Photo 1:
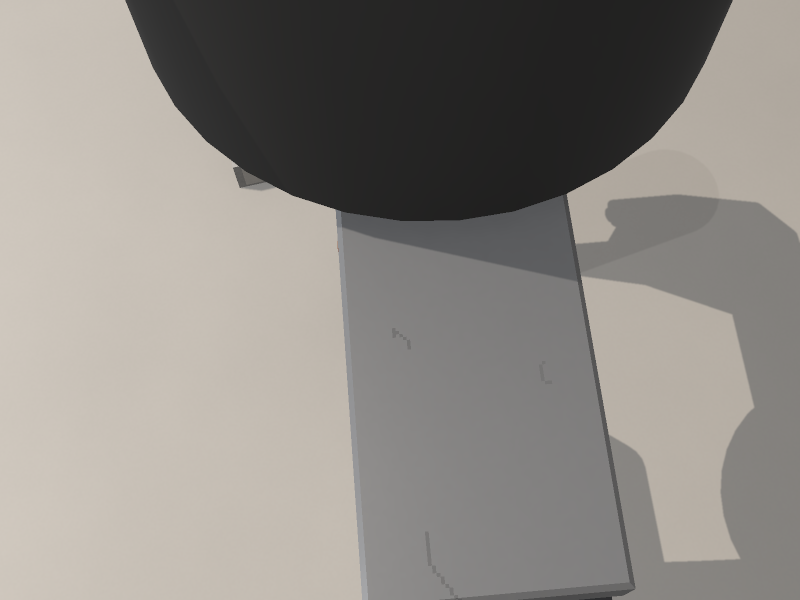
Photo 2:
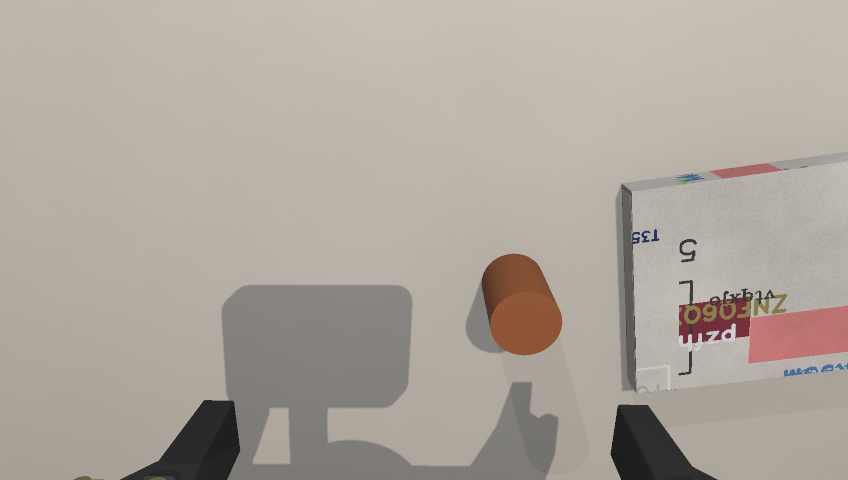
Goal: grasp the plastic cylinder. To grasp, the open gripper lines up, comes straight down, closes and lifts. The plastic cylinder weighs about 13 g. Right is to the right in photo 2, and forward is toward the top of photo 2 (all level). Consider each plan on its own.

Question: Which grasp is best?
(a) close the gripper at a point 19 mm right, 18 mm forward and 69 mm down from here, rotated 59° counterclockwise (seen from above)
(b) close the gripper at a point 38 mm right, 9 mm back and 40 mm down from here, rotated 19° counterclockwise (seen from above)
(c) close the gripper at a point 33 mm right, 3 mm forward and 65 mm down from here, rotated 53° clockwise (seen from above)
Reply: (c)

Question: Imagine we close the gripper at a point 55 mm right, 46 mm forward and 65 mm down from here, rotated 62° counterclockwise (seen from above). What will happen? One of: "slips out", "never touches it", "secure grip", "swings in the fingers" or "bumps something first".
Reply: bumps something first

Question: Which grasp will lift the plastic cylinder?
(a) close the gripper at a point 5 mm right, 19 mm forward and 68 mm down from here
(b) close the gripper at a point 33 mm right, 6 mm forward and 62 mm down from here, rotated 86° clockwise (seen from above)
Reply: (b)

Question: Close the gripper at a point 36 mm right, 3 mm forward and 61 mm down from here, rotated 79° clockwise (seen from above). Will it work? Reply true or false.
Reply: true

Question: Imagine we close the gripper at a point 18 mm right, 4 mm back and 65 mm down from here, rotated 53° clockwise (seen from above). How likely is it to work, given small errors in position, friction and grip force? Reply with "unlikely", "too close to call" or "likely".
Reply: unlikely

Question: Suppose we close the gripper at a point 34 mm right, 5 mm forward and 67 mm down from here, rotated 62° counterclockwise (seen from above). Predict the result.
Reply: It's held firmly, and lifts cleanly.
